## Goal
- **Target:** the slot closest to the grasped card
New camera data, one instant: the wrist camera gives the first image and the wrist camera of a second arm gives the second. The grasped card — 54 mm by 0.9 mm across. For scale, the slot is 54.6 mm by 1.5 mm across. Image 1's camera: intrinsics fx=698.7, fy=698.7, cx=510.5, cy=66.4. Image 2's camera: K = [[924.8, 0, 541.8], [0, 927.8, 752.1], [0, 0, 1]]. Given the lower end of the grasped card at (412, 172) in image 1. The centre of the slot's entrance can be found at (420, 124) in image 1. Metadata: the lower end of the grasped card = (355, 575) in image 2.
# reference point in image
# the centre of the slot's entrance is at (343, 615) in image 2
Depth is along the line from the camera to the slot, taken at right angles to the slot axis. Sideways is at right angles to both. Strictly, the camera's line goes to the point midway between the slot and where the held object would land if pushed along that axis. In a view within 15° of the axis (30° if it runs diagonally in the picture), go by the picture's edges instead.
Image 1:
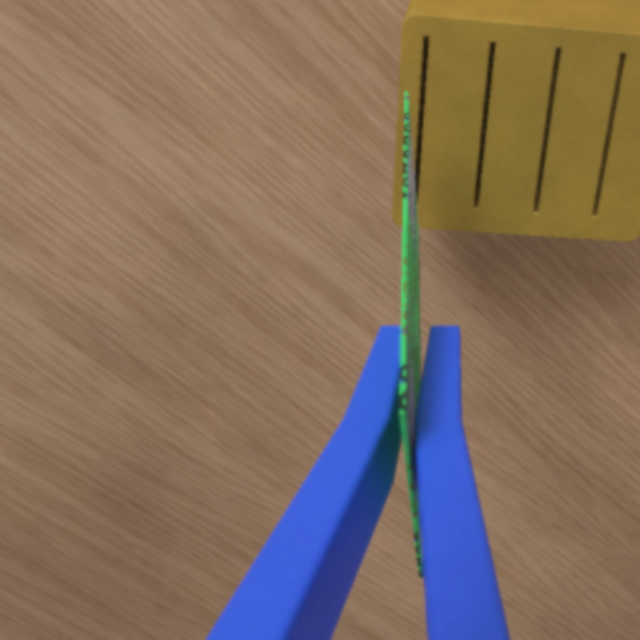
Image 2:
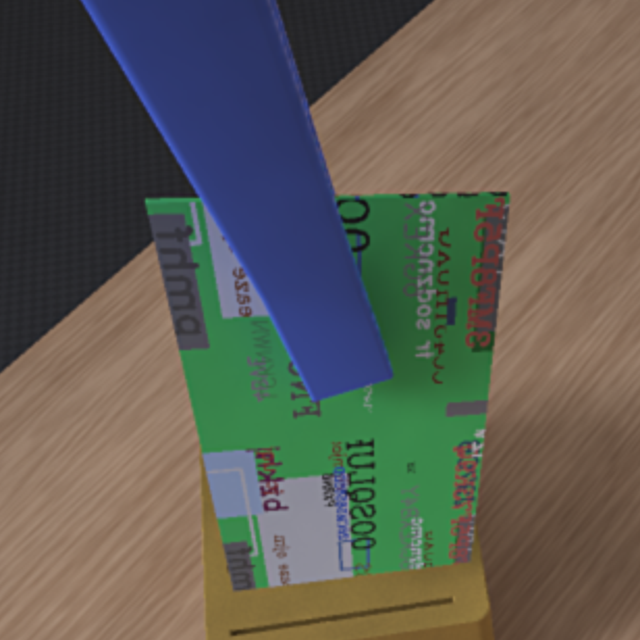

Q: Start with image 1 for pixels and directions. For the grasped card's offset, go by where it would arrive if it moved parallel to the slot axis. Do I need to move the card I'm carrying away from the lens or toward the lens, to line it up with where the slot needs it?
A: I need to move it toward the lens.

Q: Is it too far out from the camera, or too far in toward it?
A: Too far out from the camera, 6 mm.

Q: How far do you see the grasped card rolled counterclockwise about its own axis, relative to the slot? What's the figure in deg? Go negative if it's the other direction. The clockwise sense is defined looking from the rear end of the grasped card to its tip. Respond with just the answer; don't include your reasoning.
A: 6

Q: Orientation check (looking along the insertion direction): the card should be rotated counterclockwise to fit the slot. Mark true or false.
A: False

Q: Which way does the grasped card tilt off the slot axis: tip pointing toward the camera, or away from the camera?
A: toward

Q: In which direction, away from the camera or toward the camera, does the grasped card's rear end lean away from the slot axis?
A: away

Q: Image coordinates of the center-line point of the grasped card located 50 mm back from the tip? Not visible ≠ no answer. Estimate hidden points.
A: (412, 327)

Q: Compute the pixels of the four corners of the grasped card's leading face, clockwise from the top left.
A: (405, 95), (408, 95), (419, 239), (416, 239)

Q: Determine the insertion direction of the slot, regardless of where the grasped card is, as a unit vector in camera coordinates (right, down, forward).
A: [-0.04, -0.37, 0.93]

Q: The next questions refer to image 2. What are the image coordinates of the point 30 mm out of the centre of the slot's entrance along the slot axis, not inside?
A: (313, 542)

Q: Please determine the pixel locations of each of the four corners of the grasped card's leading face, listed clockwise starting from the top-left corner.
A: (239, 588), (463, 560), (464, 563), (240, 591)

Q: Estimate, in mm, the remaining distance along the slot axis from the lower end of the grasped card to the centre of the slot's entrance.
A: 17 mm

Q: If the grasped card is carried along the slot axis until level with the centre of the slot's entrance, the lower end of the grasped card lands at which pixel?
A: (368, 613)

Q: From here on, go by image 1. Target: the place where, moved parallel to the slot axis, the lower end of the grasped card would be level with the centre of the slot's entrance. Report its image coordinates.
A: (417, 143)

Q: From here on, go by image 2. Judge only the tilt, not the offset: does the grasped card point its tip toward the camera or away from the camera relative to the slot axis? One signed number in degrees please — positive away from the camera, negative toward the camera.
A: -3

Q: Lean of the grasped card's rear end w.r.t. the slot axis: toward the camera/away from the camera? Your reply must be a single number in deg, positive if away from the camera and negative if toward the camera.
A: 3
